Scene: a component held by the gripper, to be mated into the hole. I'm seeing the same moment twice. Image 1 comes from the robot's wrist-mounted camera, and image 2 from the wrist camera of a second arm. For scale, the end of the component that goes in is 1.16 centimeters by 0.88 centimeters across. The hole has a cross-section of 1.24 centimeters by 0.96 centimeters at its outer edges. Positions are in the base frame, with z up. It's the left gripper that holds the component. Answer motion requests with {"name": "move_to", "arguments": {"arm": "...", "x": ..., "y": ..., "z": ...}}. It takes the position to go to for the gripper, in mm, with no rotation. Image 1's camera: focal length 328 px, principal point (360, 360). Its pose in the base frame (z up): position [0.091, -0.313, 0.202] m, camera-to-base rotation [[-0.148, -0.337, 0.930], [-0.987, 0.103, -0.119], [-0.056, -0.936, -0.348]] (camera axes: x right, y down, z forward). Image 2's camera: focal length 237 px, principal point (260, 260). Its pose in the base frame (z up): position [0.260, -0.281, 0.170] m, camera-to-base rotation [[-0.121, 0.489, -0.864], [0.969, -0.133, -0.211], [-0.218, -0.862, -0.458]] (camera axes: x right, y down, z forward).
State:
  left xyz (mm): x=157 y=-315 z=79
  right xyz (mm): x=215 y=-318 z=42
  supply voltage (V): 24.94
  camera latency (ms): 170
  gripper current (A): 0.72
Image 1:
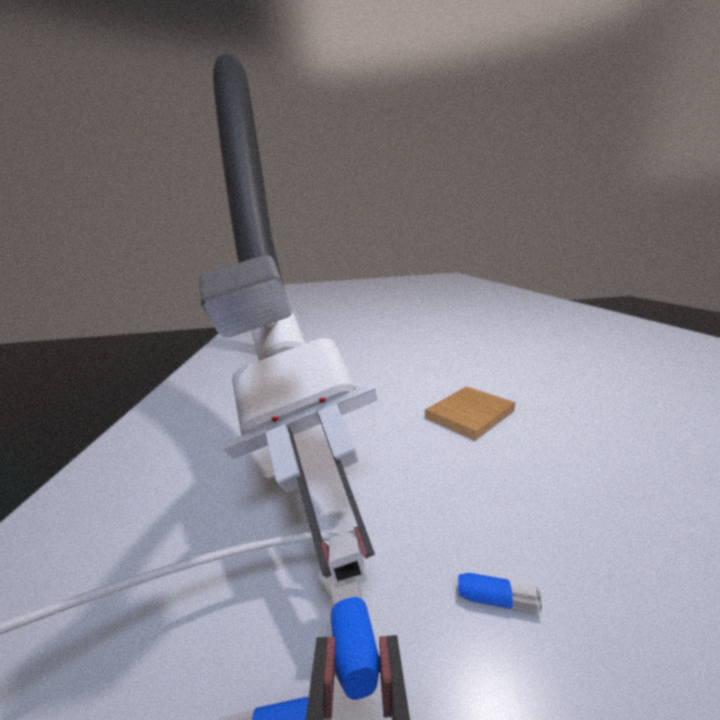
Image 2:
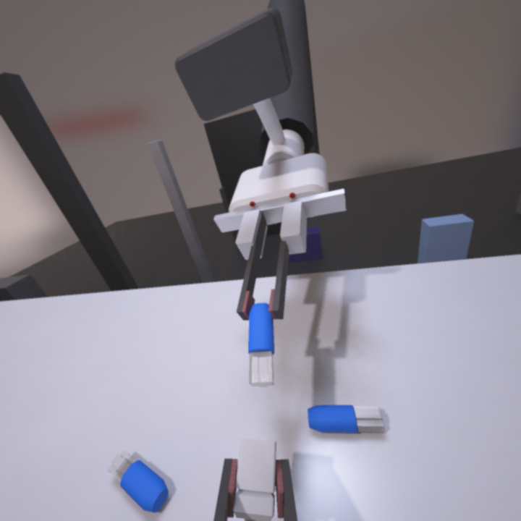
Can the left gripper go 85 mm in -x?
{"name": "move_to", "arguments": {"arm": "left", "x": 72, "y": -315, "z": 79}}
